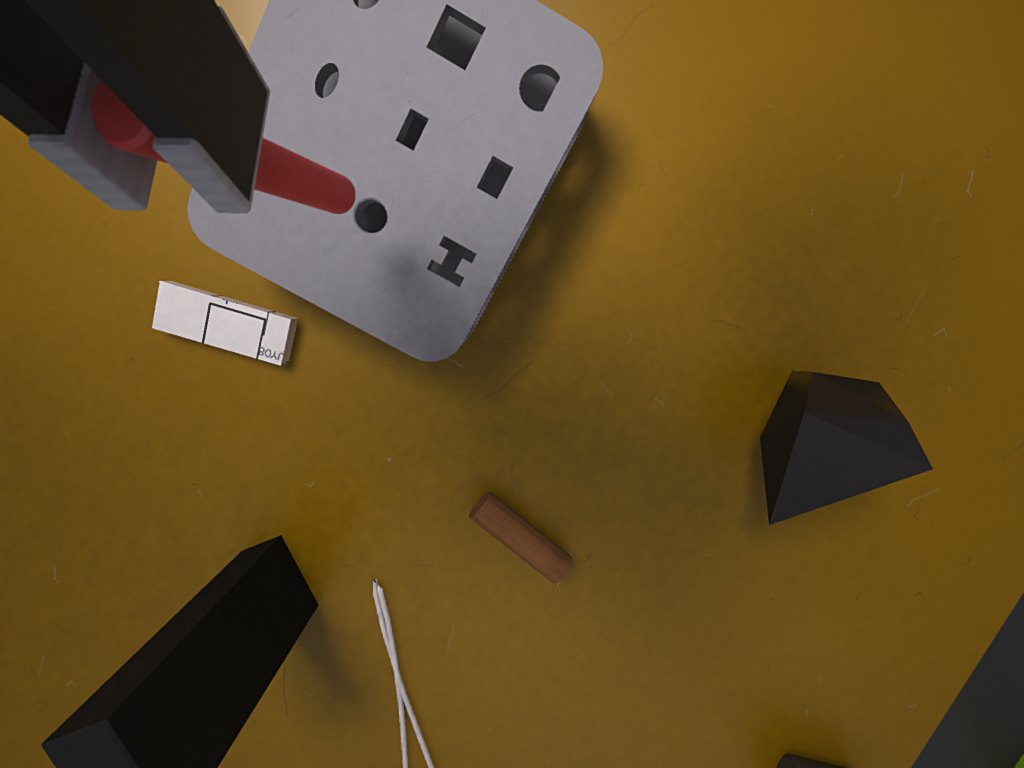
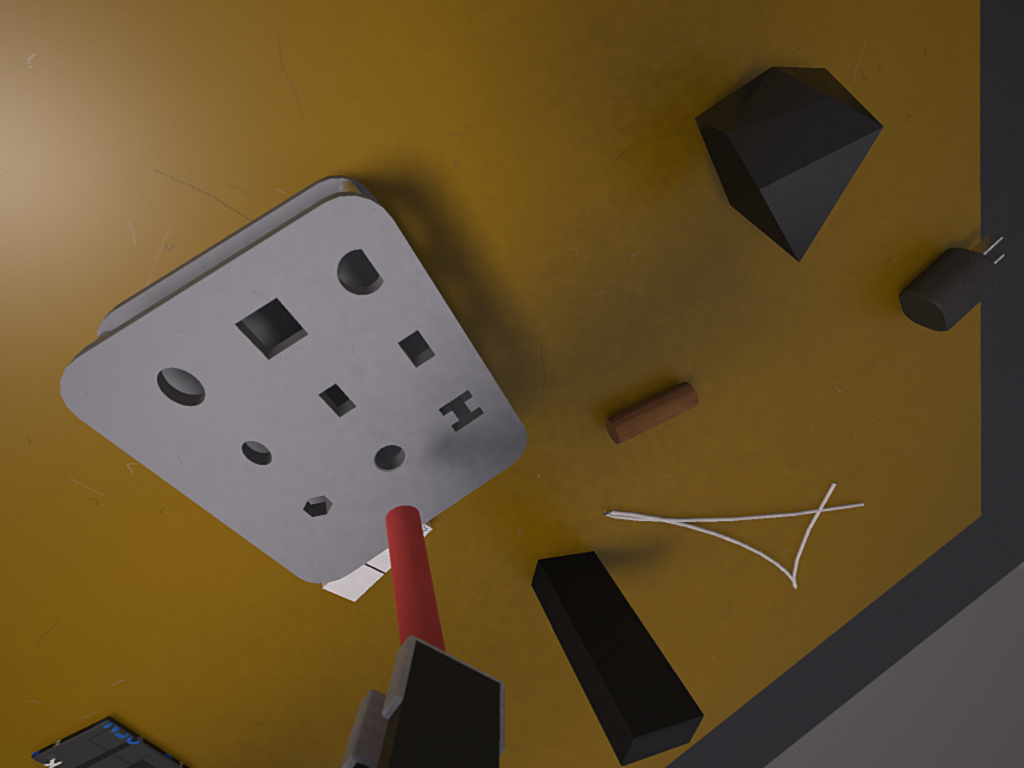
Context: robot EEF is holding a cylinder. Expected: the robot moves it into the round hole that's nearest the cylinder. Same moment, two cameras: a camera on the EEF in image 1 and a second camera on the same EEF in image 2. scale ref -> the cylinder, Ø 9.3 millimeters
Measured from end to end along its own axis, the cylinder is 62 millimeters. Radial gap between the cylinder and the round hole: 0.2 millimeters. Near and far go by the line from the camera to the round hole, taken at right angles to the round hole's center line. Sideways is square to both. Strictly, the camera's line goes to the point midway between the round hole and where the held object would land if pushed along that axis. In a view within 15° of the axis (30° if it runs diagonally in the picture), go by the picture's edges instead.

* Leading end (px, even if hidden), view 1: [338, 194]
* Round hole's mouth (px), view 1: [370, 216]
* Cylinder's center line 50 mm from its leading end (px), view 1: [187, 136]
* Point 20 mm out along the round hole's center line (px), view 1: [349, 206]
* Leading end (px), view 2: [402, 515]
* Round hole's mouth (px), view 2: [390, 458]
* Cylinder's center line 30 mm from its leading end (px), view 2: [417, 613]
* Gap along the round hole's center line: 2.79 cm
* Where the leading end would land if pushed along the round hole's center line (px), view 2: [386, 457]
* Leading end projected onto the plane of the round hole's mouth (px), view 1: [370, 210]

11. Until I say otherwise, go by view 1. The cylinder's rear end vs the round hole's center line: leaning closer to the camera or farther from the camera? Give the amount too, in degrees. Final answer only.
Farther, 7 degrees
